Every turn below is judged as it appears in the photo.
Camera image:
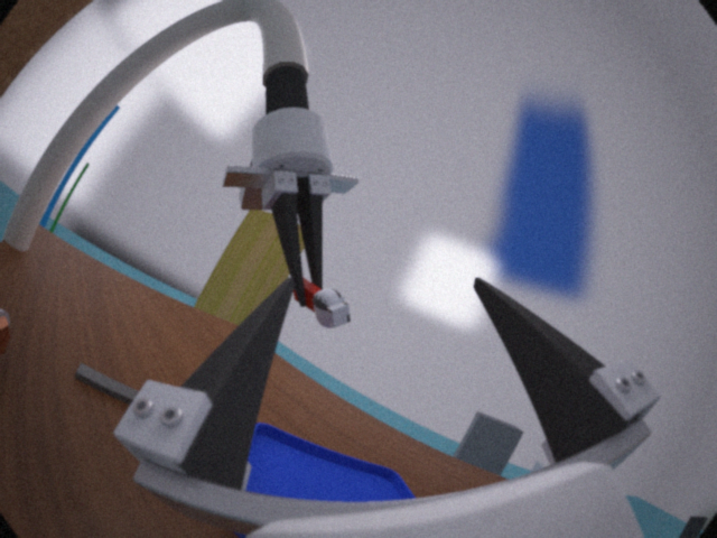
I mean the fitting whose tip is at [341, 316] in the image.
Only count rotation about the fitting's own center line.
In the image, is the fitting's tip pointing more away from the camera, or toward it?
Toward
